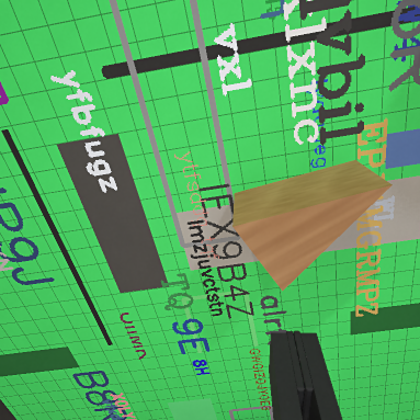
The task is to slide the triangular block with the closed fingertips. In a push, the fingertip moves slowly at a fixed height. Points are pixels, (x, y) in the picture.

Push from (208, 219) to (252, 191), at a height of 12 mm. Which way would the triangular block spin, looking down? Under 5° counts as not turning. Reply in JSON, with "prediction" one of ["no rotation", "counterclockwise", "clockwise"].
{"prediction": "clockwise"}
